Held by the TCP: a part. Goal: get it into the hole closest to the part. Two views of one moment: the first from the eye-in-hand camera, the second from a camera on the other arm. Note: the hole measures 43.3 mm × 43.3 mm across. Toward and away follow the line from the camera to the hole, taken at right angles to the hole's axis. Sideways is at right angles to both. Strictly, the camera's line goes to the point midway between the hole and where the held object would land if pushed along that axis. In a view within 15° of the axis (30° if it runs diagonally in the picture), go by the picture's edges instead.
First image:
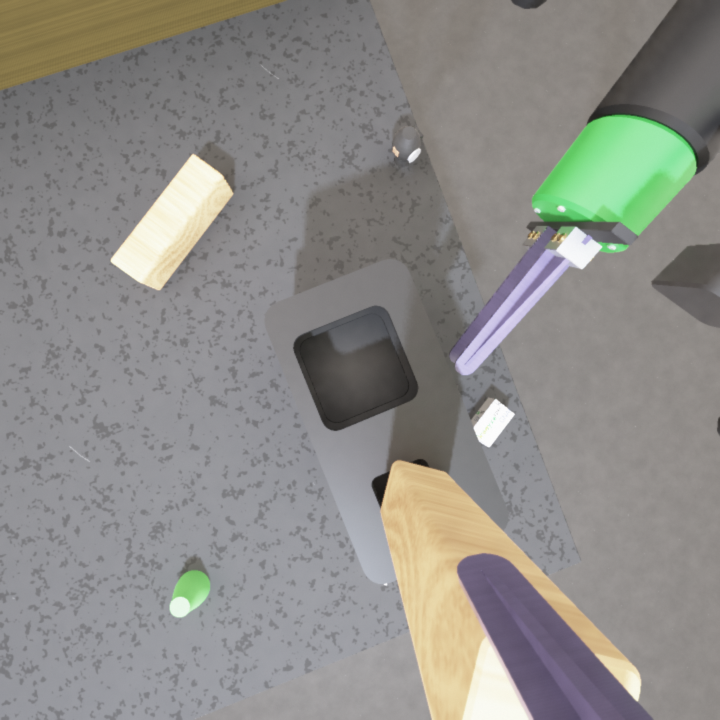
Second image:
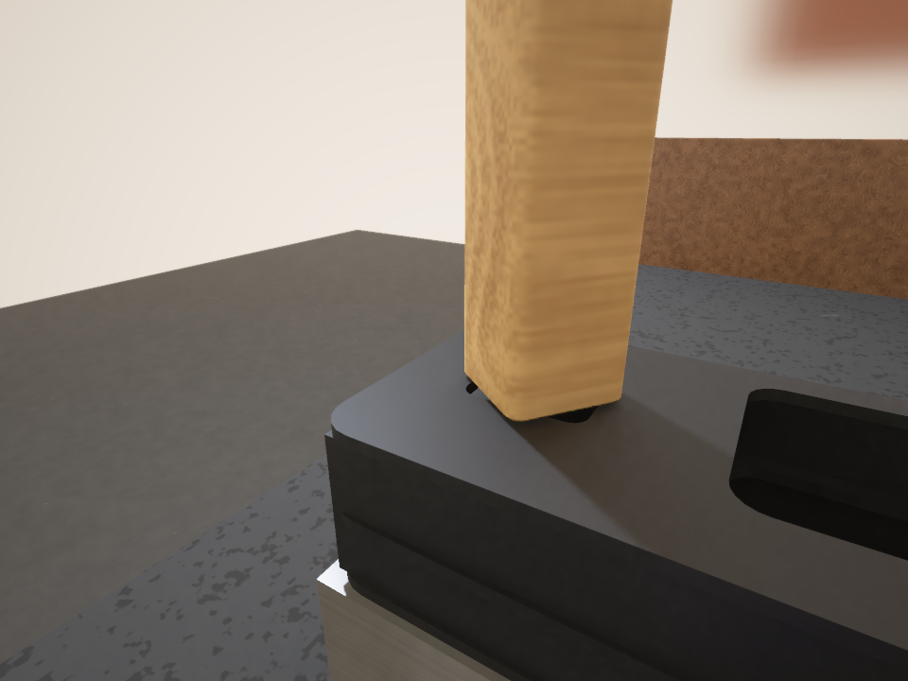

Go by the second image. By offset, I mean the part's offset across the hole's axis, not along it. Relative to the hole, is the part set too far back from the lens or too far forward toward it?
Too far forward toward the lens, 4.1 mm.
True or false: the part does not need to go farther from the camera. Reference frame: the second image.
False
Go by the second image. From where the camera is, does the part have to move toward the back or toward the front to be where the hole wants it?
back
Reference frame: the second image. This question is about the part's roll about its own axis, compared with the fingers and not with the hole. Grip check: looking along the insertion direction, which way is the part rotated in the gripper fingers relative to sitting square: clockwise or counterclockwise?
Clockwise
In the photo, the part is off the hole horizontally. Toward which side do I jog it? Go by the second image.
The right side
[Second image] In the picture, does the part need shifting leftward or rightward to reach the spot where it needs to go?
It needs shifting rightward.
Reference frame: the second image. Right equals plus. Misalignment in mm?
-1.7 mm
